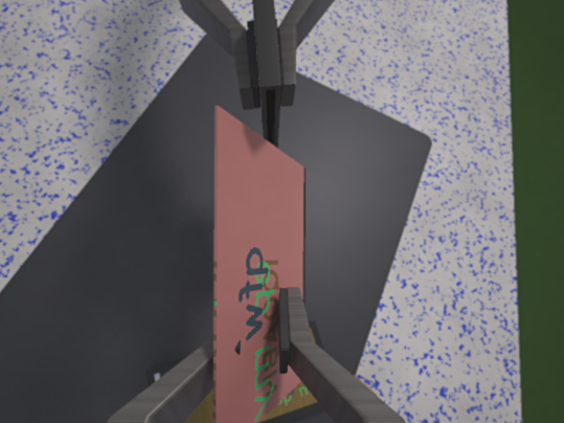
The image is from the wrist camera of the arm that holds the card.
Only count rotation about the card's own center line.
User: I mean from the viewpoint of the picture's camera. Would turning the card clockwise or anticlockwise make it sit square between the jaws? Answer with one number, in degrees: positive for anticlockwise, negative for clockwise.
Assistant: -30
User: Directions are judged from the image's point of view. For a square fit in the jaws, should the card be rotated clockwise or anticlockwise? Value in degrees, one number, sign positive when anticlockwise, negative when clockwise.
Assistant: -30
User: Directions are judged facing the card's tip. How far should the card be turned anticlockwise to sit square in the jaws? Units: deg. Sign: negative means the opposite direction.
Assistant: +30
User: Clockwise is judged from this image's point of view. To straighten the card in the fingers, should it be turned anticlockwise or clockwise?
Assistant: clockwise
